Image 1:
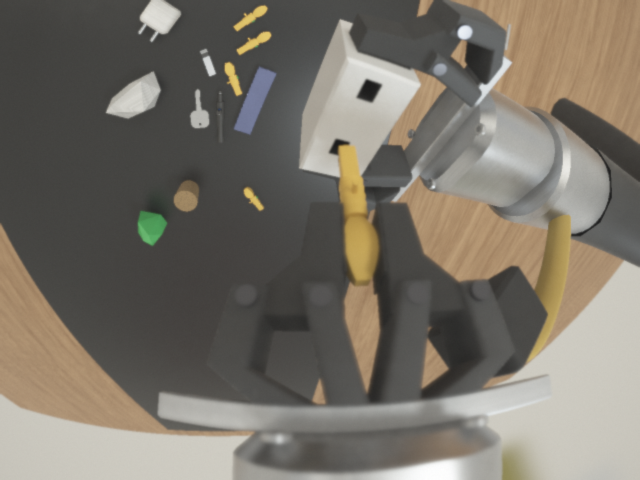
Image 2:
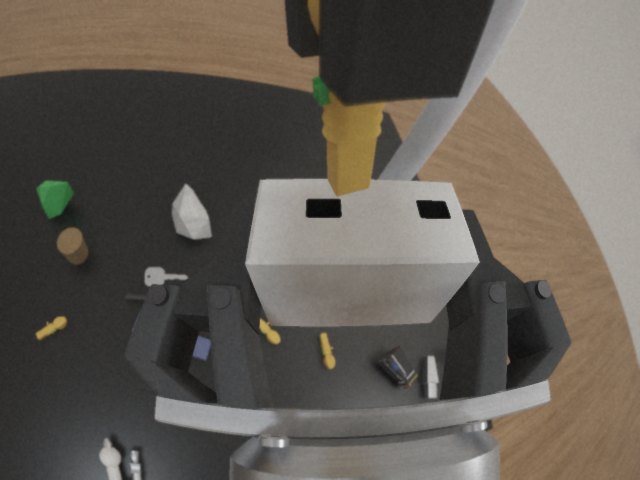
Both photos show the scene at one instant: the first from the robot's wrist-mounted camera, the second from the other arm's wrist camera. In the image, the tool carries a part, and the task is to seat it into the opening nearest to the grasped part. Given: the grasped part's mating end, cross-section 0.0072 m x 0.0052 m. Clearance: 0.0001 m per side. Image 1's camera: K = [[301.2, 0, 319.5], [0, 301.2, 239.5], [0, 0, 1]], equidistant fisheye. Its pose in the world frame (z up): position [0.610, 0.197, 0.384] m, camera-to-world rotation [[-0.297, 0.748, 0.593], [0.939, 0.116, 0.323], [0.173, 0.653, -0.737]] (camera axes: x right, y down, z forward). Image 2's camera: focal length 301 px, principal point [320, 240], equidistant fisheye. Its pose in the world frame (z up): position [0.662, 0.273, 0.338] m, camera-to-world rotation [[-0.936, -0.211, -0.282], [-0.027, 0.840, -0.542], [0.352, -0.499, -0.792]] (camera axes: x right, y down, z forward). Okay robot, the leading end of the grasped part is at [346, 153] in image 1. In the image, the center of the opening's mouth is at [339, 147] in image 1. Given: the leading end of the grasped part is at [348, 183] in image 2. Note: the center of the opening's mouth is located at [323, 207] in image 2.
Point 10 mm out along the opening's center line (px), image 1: [340, 168]
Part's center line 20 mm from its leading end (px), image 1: [353, 204]
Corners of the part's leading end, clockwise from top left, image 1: [338, 145], [355, 145], [353, 160], [337, 160]
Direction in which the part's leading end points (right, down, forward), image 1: [-0.05, -0.88, 0.46]
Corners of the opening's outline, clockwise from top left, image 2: [306, 198], [340, 198], [341, 217], [306, 217]
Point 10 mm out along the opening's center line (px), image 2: [324, 172]
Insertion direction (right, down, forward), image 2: [0.00, 0.59, 0.81]
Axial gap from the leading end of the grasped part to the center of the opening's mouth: 7 mm
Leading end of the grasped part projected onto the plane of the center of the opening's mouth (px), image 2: [345, 208]
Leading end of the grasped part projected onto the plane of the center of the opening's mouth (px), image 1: [345, 138]
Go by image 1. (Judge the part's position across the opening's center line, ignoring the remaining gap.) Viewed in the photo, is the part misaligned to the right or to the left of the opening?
Right
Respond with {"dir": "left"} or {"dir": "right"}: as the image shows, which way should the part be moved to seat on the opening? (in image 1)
{"dir": "left"}
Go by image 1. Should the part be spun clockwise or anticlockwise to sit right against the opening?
clockwise
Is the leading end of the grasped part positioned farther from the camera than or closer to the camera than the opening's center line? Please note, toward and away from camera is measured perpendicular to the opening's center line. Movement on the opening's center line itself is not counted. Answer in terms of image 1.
Closer
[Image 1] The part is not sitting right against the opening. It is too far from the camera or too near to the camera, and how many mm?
Too near to the camera, by 4 mm.
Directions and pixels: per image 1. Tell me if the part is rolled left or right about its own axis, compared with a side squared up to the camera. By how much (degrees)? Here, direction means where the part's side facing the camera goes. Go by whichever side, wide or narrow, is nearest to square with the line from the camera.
9° right
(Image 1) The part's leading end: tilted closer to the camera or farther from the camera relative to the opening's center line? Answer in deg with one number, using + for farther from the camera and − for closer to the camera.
-2
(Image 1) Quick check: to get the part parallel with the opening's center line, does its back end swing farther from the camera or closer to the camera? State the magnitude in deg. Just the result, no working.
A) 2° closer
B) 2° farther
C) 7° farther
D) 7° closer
A
